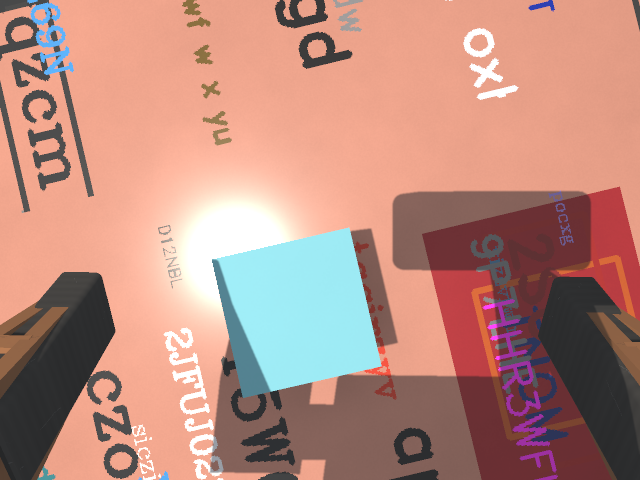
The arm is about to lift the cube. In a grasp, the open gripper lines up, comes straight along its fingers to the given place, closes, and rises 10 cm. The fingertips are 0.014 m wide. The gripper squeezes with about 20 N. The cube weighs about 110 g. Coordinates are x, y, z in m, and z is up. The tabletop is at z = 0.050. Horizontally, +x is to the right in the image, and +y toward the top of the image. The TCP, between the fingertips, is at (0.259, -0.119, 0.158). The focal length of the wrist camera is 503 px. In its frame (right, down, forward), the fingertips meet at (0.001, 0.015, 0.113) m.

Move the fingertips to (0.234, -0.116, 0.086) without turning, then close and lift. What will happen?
It's held firmly, and lifts cleanly.

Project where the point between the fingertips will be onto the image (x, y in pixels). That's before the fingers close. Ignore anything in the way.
(258, 274)

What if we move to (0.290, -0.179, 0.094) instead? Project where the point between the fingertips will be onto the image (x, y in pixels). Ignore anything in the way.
(412, 455)

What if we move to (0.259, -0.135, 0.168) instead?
(325, 389)

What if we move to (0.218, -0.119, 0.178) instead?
(106, 317)

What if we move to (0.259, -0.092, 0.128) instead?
(324, 199)

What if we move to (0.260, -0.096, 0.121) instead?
(328, 214)

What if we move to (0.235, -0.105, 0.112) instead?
(249, 243)

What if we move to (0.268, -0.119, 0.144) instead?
(359, 299)

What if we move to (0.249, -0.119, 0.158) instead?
(281, 305)
